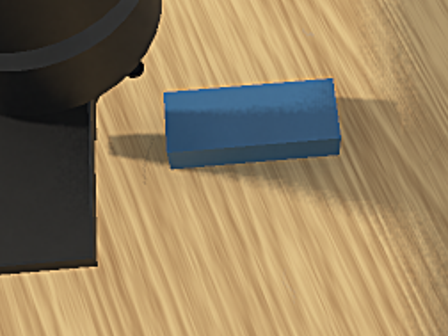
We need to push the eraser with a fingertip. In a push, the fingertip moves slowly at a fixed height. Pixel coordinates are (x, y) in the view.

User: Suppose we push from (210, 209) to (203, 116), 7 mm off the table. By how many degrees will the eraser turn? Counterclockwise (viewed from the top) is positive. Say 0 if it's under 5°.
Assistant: -30
